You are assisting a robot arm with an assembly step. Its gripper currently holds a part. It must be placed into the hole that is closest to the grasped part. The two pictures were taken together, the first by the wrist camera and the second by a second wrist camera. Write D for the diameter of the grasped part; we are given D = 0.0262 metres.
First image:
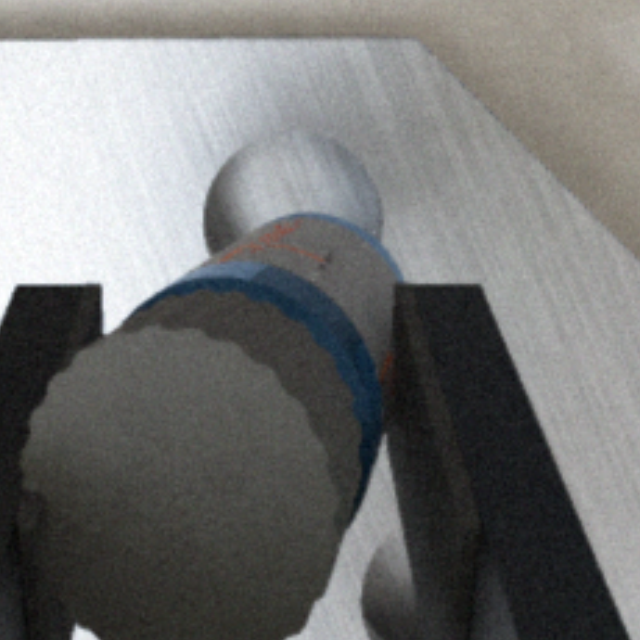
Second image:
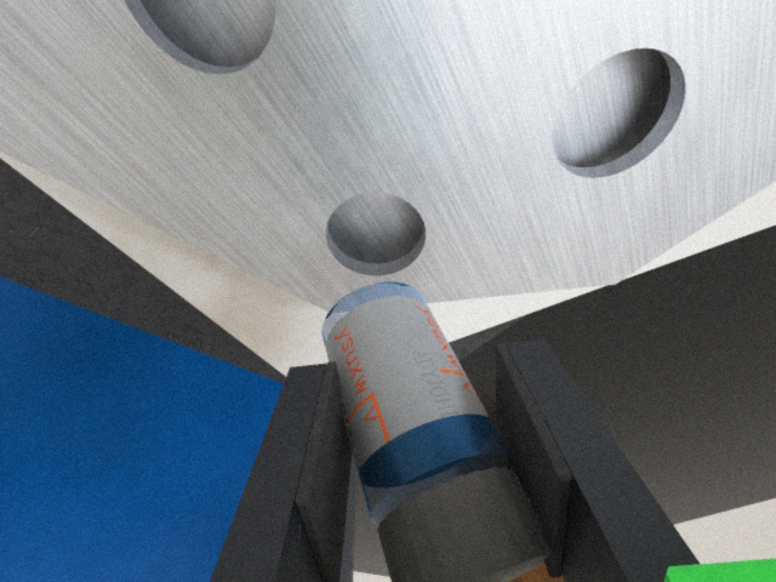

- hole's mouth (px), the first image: (293, 221)
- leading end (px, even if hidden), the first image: (315, 309)
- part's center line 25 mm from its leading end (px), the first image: (271, 367)
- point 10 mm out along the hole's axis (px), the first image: (297, 235)
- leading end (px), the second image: (373, 316)
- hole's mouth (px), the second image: (375, 237)
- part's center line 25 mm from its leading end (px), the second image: (408, 405)
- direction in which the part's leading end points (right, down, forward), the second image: [-0.31, -0.68, 0.67]
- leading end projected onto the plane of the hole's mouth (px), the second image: (374, 230)
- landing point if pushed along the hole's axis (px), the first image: (294, 238)
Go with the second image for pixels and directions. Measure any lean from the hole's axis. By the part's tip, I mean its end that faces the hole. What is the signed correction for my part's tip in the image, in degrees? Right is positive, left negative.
17°
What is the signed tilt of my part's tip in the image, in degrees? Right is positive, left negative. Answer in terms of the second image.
-17°
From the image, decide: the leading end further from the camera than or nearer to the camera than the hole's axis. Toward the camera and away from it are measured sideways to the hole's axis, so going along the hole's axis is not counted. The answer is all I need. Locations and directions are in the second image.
nearer
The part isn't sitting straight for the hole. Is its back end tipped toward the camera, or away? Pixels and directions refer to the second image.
Away
